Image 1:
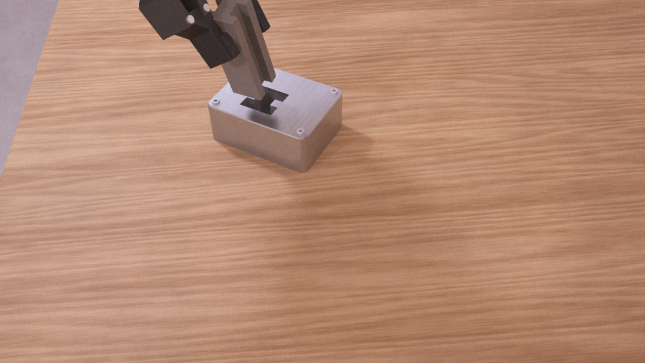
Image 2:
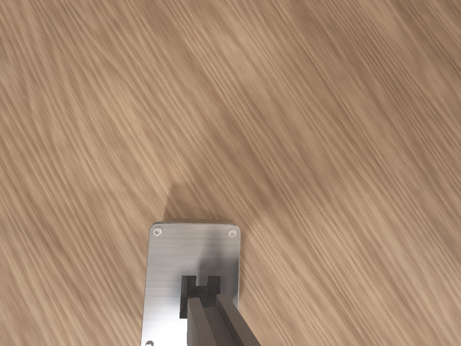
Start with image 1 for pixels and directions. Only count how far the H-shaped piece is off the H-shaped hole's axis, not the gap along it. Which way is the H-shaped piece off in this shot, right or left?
It's off to the left.
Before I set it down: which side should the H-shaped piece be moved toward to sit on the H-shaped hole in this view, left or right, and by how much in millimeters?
Right, 6 millimeters
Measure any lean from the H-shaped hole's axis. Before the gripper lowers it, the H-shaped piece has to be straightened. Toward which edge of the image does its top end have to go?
Right
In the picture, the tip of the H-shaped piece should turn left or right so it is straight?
left
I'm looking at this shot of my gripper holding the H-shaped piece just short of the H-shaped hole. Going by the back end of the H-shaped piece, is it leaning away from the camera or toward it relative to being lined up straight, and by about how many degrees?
Toward the camera, 11°
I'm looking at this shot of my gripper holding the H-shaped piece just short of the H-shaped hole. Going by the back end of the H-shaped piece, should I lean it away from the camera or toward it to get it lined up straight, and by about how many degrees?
Away from the camera, 11°
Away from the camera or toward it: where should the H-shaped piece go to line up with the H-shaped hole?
Away from it
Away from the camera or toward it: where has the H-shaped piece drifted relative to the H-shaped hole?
Toward it
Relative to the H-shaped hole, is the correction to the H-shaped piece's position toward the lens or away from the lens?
Away from the lens
